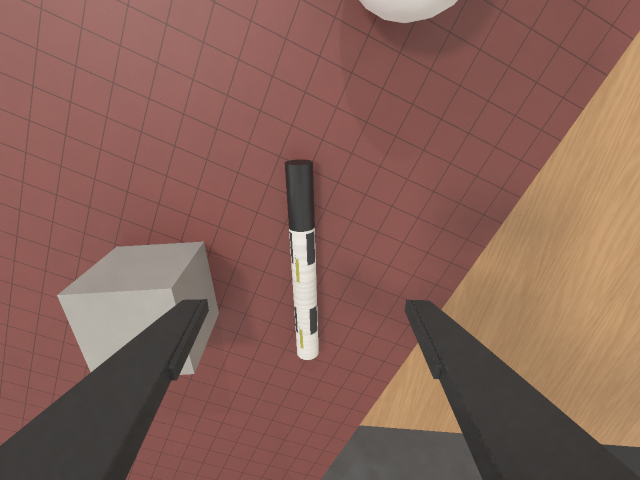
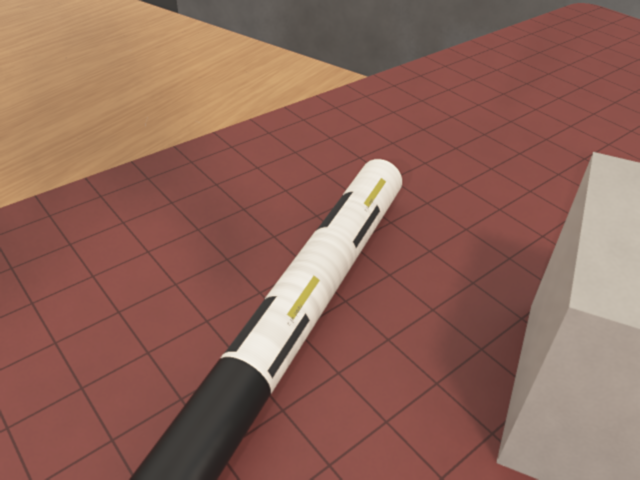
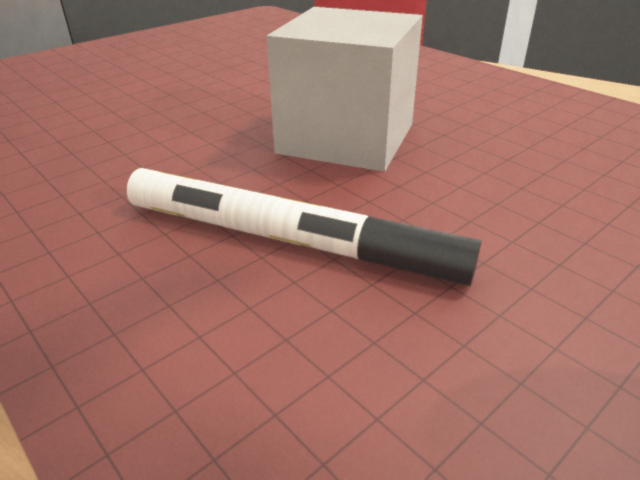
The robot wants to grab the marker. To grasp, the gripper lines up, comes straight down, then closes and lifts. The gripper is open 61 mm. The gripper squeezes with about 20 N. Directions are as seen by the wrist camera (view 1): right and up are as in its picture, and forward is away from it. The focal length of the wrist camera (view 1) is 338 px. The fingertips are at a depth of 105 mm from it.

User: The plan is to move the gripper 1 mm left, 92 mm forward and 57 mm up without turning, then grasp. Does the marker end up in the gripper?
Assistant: Yes.
